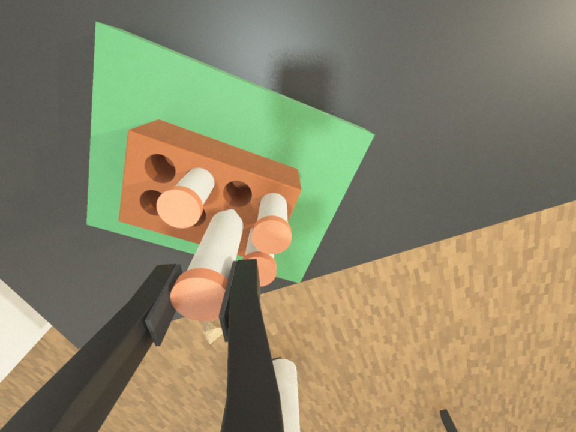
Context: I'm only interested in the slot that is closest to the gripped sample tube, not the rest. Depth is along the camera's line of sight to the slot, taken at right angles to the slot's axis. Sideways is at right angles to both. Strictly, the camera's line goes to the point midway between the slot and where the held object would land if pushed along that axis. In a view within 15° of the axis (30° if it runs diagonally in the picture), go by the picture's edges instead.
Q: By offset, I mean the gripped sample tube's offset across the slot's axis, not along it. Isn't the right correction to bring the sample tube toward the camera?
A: Yes
